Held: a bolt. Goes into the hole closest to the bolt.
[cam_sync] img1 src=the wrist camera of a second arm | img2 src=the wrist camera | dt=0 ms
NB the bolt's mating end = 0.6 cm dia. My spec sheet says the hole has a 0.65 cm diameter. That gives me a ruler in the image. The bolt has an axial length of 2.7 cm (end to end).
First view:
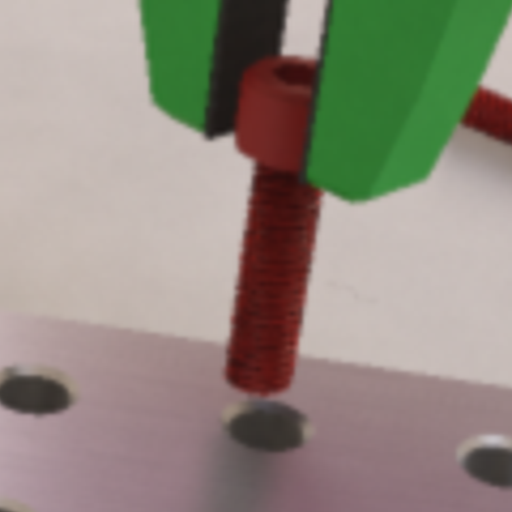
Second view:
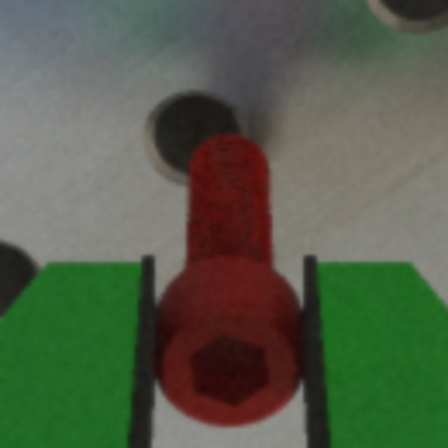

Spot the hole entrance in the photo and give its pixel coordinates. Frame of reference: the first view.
(266, 425)
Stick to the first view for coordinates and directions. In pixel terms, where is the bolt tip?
(257, 379)
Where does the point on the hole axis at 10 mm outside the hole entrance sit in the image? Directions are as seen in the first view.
(284, 322)
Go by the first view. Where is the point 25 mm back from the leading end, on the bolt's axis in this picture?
(301, 94)
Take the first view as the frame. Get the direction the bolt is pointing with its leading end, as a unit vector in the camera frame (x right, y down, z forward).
[-0.08, 0.80, 0.60]
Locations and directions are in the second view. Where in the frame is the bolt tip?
(229, 169)
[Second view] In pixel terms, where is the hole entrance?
(196, 140)
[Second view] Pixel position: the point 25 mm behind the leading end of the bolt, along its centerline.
(229, 357)
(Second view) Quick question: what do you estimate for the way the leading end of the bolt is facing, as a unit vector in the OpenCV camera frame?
[0.00, -0.55, 0.83]
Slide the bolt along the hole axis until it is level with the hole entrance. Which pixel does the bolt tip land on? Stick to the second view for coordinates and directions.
(231, 152)
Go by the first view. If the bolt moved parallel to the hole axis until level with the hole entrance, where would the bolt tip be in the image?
(252, 408)
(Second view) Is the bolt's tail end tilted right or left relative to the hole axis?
right
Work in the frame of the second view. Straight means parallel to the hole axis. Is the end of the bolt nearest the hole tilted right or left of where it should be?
left
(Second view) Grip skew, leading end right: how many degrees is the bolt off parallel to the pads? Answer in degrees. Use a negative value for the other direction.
0
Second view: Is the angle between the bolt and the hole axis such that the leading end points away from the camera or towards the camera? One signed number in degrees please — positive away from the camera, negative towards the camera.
-2
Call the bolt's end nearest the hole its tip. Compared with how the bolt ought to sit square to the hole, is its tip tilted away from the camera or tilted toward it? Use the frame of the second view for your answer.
Toward it
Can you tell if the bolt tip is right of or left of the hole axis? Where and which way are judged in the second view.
right
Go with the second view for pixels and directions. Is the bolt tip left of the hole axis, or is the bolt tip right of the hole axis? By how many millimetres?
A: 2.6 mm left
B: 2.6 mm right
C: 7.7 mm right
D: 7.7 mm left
B
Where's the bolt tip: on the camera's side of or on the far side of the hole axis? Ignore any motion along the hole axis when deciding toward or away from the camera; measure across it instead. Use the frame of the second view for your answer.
far side
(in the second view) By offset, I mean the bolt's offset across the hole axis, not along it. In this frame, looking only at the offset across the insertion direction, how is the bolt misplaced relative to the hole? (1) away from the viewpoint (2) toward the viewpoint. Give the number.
1
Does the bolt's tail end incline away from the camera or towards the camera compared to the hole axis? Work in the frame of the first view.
away
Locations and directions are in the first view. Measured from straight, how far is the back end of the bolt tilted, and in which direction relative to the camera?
3°, away from the camera
